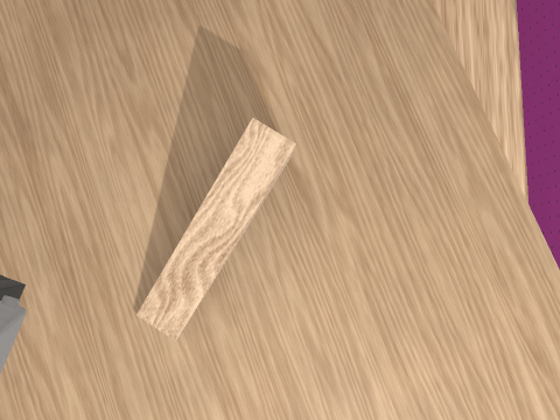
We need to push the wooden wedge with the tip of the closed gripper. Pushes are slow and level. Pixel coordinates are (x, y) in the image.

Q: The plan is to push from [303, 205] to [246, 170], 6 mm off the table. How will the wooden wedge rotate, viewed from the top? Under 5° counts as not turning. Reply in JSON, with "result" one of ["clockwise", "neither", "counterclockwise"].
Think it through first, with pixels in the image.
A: In the image, it goes mostly left.
The center of mass is at [231, 206].
The push's line passes above the center of mass.
Pushing left, above the center of mass, turns it counterclockwise.
Answer: {"result": "counterclockwise"}
